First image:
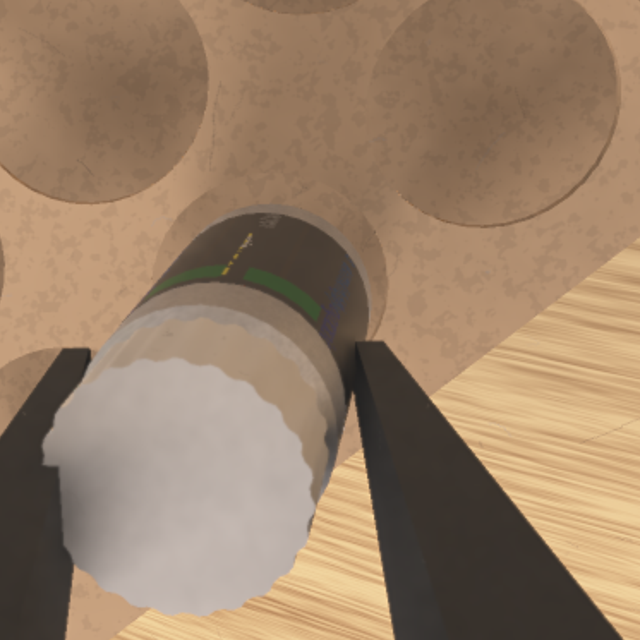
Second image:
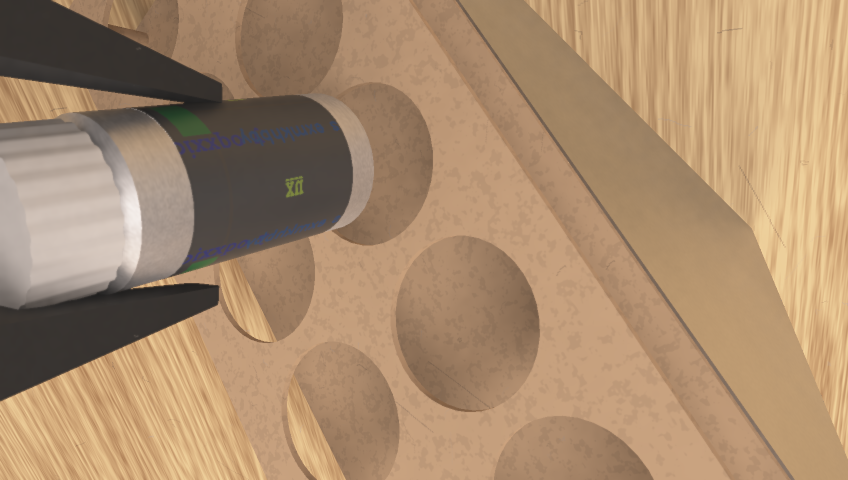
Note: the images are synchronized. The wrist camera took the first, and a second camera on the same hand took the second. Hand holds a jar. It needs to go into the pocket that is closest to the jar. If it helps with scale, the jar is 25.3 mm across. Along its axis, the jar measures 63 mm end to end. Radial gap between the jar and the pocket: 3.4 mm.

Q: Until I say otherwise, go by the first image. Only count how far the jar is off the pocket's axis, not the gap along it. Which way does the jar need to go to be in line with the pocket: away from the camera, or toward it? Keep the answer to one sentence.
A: It needs to go away from the camera.
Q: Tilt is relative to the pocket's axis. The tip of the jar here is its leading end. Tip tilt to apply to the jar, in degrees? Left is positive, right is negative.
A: +11°
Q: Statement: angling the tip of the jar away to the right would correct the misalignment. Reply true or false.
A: false
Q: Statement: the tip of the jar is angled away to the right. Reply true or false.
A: true
